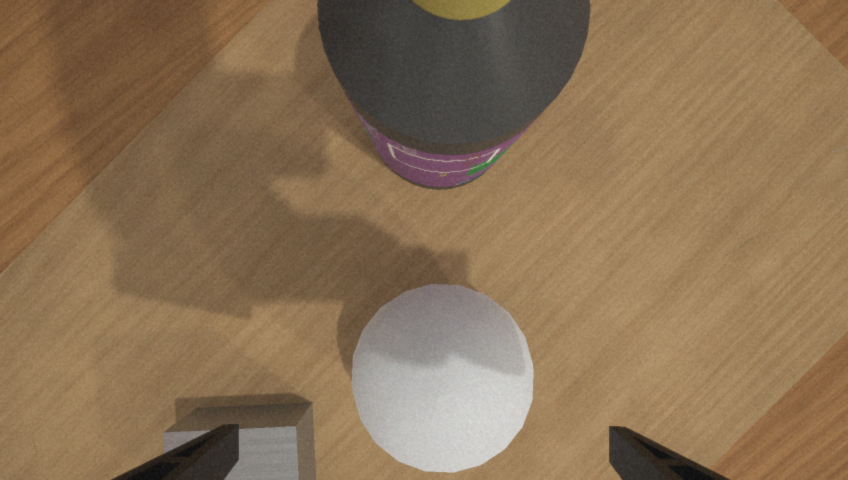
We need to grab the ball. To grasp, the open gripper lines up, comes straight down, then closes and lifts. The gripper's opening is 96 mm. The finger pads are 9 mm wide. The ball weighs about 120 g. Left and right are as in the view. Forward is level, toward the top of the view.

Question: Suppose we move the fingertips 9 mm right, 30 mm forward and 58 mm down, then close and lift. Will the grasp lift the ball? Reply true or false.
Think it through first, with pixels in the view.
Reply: Open fingertips: (321, 298) and (574, 300)
Their height above the table: 50 mm
Way in: clear.
The fingers overlap it by 10 mm from their tips.
They meet a corner or a slope.
That's too steep for friction to hold.
Answer: false

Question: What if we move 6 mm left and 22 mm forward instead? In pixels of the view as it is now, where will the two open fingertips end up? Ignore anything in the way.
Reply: (216, 358) and (586, 359)

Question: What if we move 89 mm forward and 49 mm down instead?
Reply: (290, 137) and (558, 139)

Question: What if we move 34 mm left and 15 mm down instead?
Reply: (144, 419) and (473, 421)
